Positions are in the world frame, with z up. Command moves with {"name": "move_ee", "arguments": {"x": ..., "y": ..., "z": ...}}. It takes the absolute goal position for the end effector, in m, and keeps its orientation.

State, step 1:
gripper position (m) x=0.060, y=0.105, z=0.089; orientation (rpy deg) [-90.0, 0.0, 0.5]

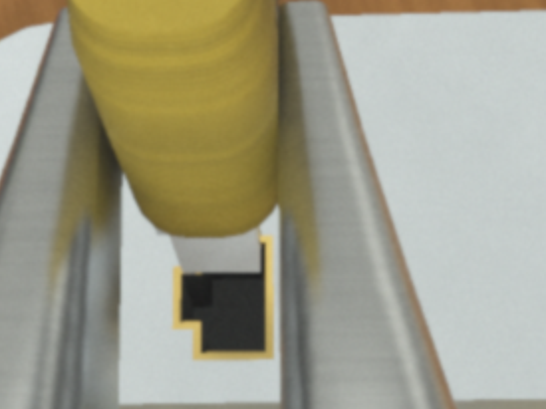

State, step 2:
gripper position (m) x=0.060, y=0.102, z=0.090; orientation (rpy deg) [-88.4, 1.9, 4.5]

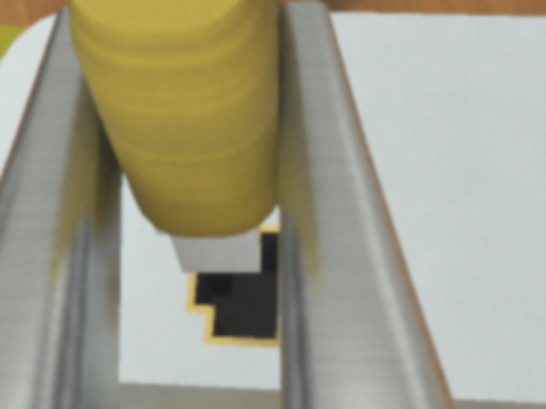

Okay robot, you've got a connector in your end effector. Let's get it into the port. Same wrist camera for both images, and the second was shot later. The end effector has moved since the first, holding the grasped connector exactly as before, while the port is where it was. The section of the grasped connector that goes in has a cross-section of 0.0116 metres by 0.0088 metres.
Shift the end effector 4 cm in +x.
{"name": "move_ee", "arguments": {"x": 0.100, "y": 0.102, "z": 0.090}}
